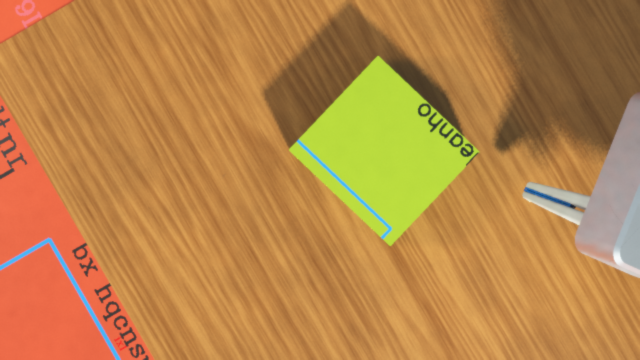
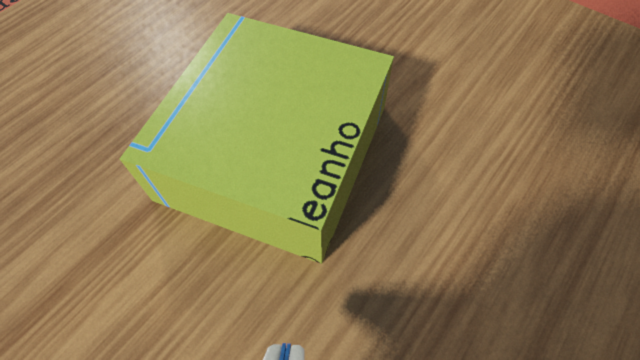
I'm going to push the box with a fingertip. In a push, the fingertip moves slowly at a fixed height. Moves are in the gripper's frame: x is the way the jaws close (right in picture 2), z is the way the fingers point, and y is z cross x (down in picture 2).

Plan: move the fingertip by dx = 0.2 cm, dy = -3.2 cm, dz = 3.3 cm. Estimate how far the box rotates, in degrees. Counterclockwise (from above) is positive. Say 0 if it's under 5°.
11

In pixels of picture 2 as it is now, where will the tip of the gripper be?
[304, 185]

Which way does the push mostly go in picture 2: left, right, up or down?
up

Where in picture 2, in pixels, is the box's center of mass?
[271, 129]
